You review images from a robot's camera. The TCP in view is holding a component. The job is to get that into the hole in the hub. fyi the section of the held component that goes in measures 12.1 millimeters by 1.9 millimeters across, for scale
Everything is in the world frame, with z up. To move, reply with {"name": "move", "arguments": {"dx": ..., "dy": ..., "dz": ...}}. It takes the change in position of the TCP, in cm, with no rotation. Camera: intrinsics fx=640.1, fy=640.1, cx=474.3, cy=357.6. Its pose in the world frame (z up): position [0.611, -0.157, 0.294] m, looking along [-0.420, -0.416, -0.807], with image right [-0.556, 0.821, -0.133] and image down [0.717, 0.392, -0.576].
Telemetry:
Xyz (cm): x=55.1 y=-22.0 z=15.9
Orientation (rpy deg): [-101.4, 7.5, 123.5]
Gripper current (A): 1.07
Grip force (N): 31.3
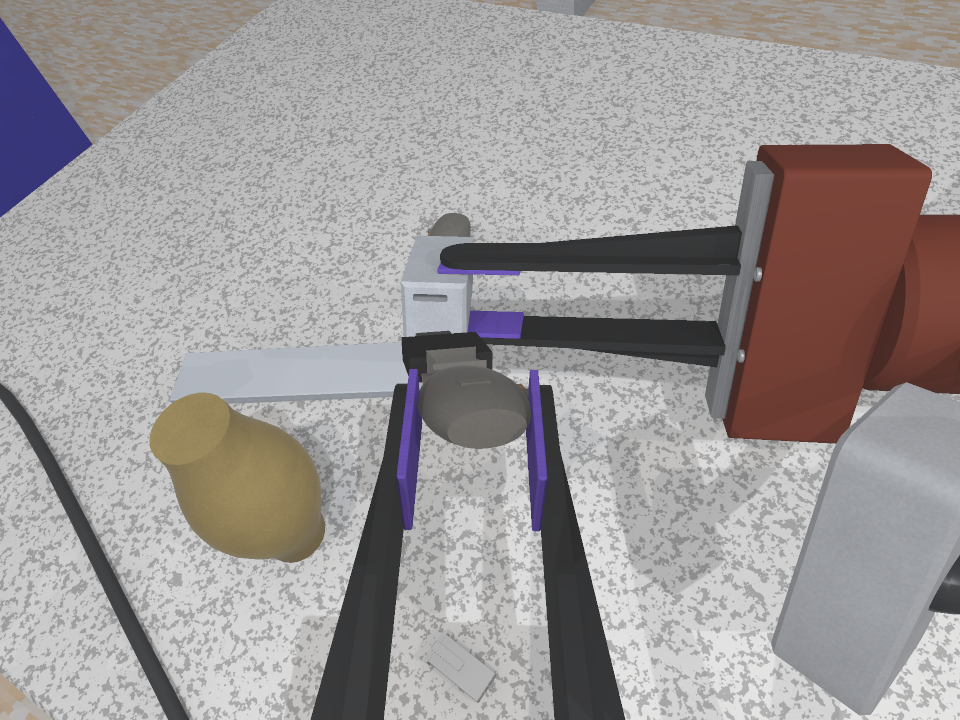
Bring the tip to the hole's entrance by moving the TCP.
{"name": "move", "arguments": {"dx": -1.9, "dy": -1.8, "dz": -1.1}}
